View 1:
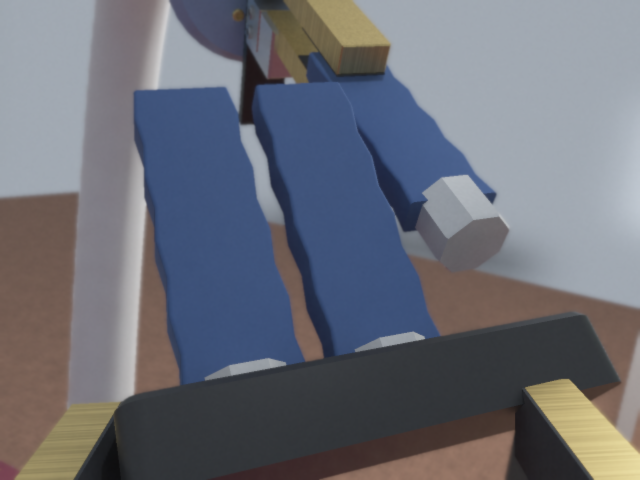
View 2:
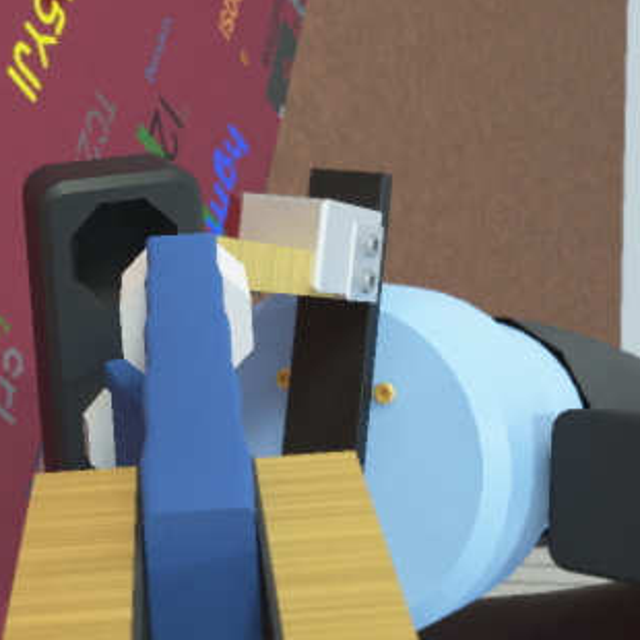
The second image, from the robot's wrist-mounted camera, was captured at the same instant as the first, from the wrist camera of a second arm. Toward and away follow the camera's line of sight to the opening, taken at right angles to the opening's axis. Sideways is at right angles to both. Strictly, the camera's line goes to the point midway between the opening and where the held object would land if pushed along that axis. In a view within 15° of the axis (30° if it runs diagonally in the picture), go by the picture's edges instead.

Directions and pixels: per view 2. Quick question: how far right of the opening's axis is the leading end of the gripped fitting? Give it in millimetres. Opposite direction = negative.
3
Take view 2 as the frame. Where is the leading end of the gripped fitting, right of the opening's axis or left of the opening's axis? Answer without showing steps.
Right
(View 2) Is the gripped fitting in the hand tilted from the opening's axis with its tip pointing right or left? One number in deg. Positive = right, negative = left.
15
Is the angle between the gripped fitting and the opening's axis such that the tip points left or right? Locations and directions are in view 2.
Right
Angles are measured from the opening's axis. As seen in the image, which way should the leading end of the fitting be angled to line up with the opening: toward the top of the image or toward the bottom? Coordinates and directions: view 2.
bottom
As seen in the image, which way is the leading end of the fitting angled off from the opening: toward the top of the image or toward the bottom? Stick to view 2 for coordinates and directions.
top
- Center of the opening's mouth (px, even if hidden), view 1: (510, 341)
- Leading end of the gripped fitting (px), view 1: (474, 245)
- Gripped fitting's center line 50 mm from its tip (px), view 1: (386, 126)
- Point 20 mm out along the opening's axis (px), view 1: (474, 262)
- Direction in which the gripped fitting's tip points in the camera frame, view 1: [0.33, 0.67, -0.67]
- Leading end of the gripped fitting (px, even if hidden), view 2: (184, 291)
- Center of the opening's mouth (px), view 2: (125, 254)
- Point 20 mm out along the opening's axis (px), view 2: (159, 288)
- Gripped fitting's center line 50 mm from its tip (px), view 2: (194, 441)
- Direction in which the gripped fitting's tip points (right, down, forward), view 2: [-0.04, -0.21, 0.98]
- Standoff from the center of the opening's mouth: 23 mm
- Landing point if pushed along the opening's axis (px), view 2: (144, 252)
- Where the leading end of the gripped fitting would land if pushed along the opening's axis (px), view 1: (515, 335)
